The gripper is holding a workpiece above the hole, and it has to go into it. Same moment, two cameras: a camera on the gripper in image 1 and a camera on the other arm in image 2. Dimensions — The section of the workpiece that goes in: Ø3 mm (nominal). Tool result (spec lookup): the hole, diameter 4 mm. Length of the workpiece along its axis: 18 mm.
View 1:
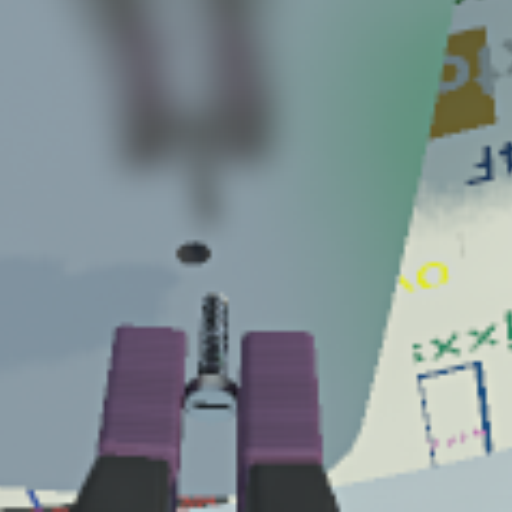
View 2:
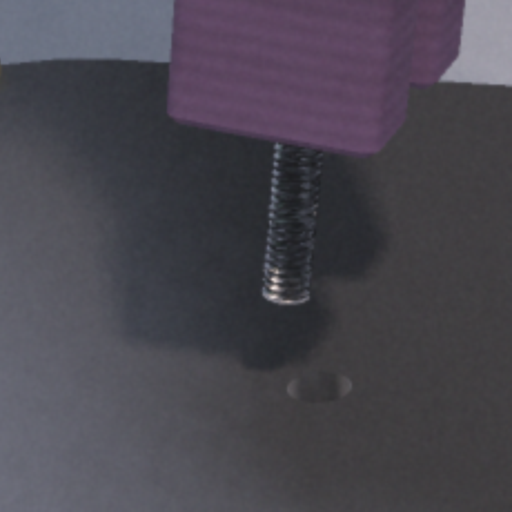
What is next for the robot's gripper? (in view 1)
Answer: Swing the workpiece's back end 4 degrees right and 8 degrees to the far side, pivoting on its leading end. Move the workpiece 2.1 mm left and 1.2 mm to the near side. Then guide it straight in.
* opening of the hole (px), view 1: [193, 253]
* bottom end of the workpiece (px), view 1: [214, 302]
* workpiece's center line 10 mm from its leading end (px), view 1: [213, 356]
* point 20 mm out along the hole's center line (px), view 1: [200, 376]
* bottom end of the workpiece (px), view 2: [285, 295]
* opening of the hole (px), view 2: [319, 387]
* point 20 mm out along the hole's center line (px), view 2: [299, 86]
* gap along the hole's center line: 7.3 mm
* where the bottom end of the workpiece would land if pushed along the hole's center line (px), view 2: [292, 402]
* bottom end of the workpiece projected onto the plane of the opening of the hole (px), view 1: [211, 260]

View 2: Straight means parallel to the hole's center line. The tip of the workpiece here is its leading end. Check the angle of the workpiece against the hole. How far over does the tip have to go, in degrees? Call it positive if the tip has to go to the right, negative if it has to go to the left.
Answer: +9°

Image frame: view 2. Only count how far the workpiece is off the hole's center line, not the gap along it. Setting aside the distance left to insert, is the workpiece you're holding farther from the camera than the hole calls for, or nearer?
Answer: Nearer

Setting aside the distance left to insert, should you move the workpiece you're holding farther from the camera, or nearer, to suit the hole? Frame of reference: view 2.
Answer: Farther
